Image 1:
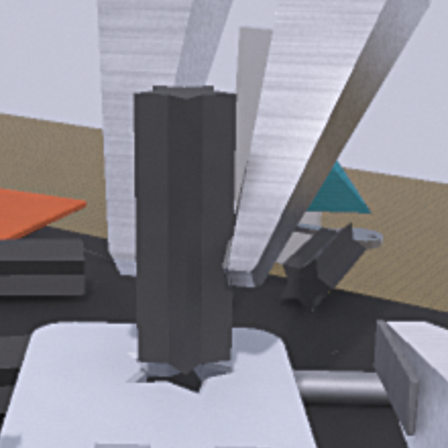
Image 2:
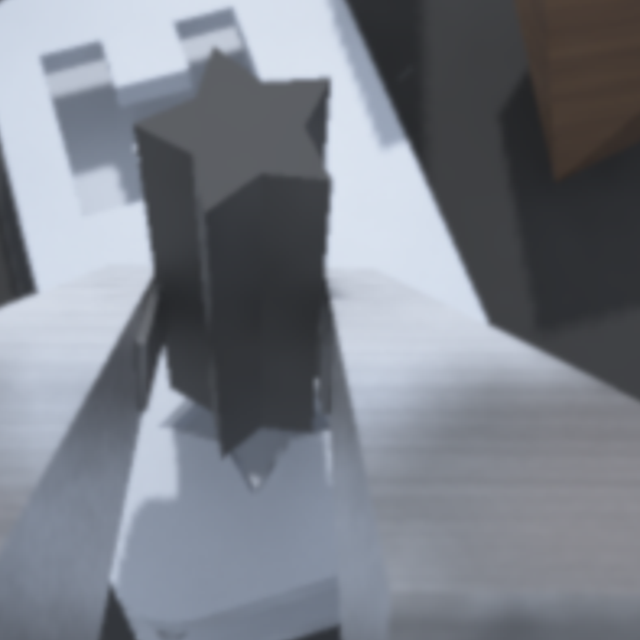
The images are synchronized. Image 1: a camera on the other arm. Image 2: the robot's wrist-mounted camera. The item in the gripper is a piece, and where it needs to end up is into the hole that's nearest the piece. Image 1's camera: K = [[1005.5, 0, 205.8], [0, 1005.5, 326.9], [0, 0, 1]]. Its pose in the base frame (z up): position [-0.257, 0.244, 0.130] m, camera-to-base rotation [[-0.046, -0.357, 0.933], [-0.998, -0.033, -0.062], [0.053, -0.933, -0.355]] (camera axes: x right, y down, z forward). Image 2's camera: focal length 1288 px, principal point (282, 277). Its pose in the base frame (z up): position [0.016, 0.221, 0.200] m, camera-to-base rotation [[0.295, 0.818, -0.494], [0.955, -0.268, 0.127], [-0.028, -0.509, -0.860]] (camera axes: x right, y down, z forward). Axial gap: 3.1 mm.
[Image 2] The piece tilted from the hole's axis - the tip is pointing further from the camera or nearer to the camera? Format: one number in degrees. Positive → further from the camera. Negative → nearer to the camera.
0
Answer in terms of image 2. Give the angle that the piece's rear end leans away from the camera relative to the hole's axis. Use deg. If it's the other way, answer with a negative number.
0
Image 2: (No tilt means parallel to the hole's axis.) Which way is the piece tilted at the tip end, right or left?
Left
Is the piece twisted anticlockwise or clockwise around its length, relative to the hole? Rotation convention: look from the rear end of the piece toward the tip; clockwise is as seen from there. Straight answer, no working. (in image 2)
Clockwise
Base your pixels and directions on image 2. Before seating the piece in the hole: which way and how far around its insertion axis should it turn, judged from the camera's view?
counterclockwise 18°
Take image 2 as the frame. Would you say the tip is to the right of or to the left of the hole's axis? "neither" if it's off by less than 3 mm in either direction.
neither
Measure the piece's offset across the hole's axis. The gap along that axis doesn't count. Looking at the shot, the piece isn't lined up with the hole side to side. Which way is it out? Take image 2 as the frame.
Left
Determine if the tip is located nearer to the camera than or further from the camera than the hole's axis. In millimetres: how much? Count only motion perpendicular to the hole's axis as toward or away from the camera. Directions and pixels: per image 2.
0.1 mm nearer
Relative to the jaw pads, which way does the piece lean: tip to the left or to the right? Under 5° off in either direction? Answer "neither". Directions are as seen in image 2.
neither
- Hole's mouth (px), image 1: (178, 368)
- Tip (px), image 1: (184, 355)
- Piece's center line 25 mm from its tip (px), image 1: (184, 243)
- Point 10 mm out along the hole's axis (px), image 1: (180, 325)
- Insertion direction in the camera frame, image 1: [-0.05, 0.93, 0.36]
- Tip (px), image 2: (248, 389)
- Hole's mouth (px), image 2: (257, 398)
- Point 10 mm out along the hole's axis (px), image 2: (254, 364)
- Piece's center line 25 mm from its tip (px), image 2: (246, 292)
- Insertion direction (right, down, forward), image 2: [0.03, 0.51, 0.86]
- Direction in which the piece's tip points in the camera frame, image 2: [-0.01, 0.52, 0.85]
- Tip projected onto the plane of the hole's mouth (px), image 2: (249, 400)
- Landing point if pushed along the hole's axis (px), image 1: (183, 368)
